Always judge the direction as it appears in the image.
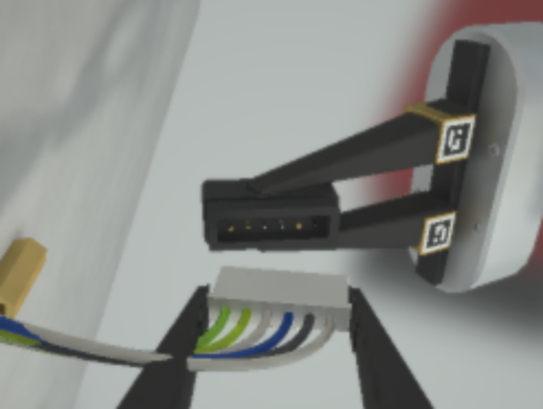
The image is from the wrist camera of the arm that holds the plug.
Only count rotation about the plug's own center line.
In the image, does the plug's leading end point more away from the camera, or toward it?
away
